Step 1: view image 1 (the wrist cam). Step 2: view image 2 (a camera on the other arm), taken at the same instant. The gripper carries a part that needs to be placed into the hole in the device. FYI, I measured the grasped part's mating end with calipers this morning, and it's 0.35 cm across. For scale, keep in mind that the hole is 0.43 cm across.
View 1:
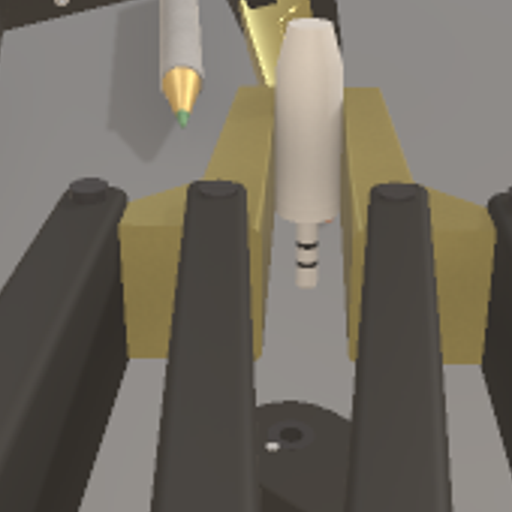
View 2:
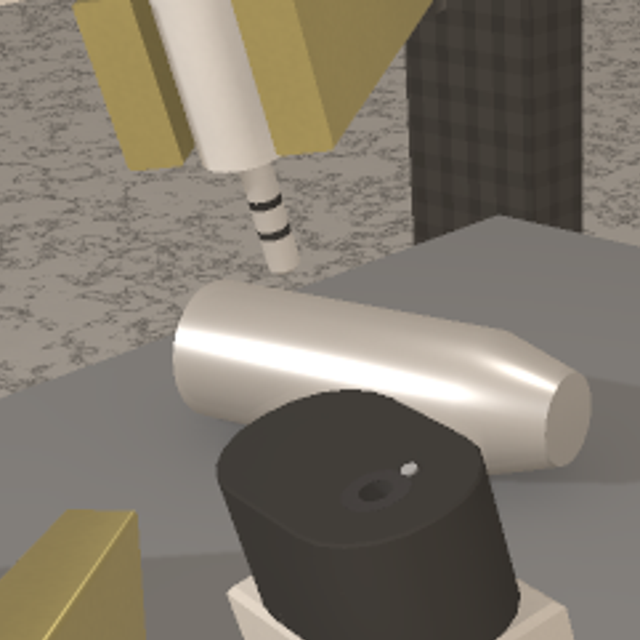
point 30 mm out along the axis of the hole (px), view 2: (304, 261)
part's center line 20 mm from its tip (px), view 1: (308, 175)
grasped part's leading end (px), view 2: (286, 268)
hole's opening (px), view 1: (291, 434)
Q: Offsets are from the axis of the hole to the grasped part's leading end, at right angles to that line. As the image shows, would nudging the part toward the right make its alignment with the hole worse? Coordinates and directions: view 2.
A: No
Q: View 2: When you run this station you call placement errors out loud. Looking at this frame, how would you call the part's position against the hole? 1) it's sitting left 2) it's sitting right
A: 1
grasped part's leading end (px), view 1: (306, 286)
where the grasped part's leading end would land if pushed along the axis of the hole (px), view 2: (359, 500)
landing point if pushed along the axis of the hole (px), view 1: (299, 429)
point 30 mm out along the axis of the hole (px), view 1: (296, 292)
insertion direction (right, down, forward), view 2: [0.22, 0.78, 0.59]
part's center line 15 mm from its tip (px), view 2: (246, 139)
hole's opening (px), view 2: (376, 490)
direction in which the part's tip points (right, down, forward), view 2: [0.21, 0.76, 0.61]
